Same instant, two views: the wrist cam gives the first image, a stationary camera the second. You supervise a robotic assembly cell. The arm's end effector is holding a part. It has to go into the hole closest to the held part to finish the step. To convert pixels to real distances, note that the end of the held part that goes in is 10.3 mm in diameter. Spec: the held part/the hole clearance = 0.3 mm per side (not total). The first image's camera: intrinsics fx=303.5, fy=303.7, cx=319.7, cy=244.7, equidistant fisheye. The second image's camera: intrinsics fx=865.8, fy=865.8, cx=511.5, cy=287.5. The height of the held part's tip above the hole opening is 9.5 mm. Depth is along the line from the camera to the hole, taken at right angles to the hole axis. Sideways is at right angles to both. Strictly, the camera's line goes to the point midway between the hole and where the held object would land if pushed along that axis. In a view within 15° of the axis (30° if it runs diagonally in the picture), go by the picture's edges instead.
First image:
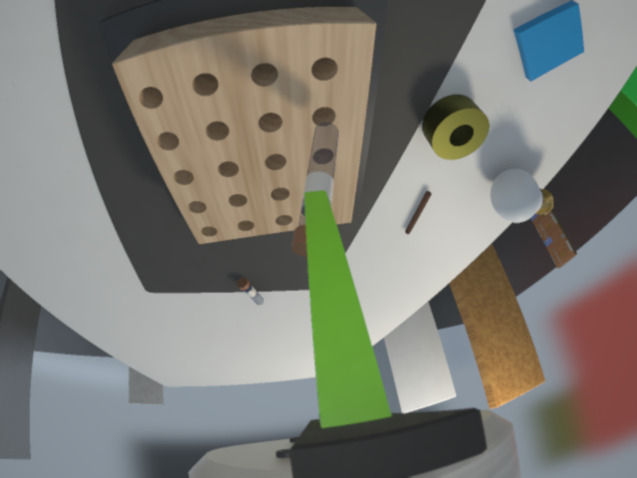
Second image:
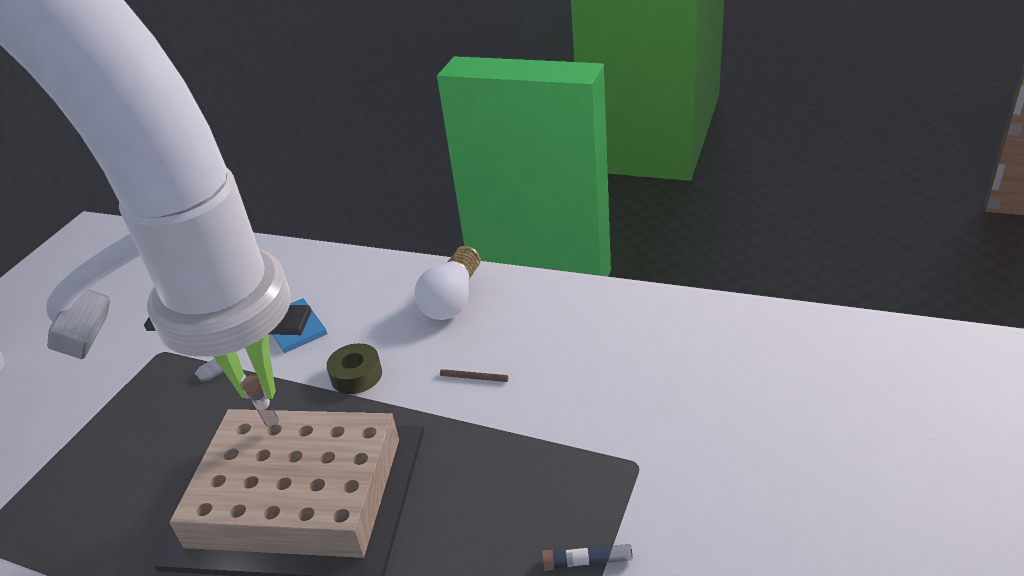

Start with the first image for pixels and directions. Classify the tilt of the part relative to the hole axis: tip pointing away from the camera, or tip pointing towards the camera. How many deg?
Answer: 2° towards
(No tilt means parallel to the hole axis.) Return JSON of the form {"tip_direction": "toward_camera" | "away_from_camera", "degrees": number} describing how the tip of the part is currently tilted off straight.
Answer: {"tip_direction": "toward_camera", "degrees": 2}
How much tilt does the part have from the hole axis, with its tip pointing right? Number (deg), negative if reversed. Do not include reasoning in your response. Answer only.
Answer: 17
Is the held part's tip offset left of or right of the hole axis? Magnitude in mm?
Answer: 0.6 mm left
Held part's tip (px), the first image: (326, 130)
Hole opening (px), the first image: (323, 116)
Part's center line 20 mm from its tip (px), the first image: (322, 164)
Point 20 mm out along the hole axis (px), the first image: (332, 143)
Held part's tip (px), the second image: (271, 421)
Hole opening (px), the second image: (274, 430)
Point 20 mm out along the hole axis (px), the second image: (266, 410)
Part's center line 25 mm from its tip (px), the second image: (263, 405)
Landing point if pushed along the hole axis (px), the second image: (275, 430)
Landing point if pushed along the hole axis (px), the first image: (323, 118)
